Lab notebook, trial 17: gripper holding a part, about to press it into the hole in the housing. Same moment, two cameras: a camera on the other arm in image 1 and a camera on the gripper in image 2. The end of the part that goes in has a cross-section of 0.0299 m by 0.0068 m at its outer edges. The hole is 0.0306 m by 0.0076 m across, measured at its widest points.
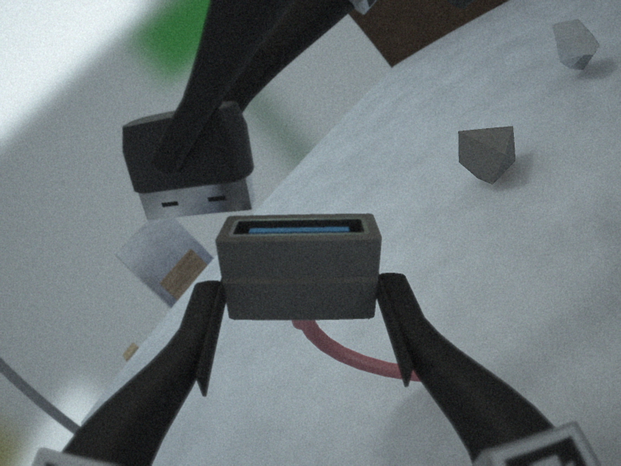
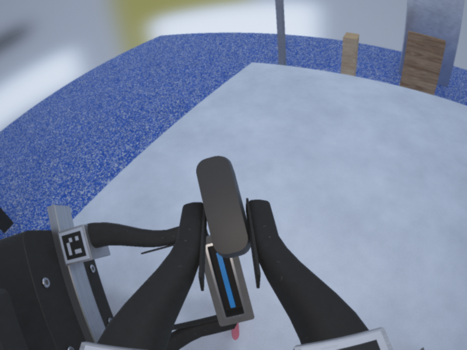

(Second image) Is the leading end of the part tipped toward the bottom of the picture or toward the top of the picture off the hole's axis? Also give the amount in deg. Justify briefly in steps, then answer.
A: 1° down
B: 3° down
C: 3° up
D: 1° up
Leading end at [230, 211]
20 mm back along its center line: [223, 206]
If it were straight, that would be at [230, 209]
The difference has a component of 3.4 px toward the top of the picture
At about 3.16 px/mm, that's 3.4 / 3.16 = 1.1 mm
Its rear end leans asin(1.1 / 20) = 3° that way, so its leading end points toward the bottom of the picture
Final answer: B
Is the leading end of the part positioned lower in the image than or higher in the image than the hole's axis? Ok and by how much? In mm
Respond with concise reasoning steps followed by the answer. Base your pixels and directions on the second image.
Leading end at [230, 211], hole at [225, 281]
Gap along the axis ≈ 1.5 mm
Pushed straight in, it lands at [230, 211]
Its miss has a component of 69.8 px toward the top of the picture
Scale that way ≈ 2.5 px/mm
Offset = 69.8 / 2.5 = 27.9 mm
Final answer: 27.9 mm higher
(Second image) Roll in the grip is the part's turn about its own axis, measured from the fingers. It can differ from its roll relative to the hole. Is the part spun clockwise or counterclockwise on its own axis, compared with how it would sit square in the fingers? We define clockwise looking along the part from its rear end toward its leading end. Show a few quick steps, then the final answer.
Across its leading end, its midline runs from [221, 213] to [238, 209]
Square in the fingers, that would run from [221, 212] to [238, 211]
So it's rolled about 11° counterclockwise
Final answer: Counterclockwise
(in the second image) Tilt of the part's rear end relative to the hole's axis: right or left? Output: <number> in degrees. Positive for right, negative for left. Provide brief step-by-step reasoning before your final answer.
Leading end at [230, 211]
20 mm back along its center line: [223, 206]
If it were straight, that would be at [230, 209]
The difference has a component of 6.2 px left
At about 3.17 px/mm, that's 6.2 / 3.17 = 2.0 mm
Its rear end leans asin(2.0 / 20) = 6° that way, so its leading end points right
Final answer: -6
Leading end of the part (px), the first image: [200, 209]
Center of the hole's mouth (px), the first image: [298, 226]
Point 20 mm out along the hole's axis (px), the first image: [295, 143]
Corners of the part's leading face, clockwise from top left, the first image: [156, 209], [255, 198], [252, 210], [147, 221]
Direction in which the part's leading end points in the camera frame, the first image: [0.10, 0.85, 0.51]
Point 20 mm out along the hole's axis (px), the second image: [225, 294]
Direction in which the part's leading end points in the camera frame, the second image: [0.08, 0.22, 0.97]
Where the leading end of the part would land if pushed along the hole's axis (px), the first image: [200, 215]
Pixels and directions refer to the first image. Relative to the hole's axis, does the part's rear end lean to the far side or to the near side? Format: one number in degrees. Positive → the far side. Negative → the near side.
-4
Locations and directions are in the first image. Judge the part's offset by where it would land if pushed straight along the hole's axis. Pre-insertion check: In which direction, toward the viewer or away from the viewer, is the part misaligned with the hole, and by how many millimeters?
Away from the viewer, 13.9 mm
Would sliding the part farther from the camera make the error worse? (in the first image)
Yes
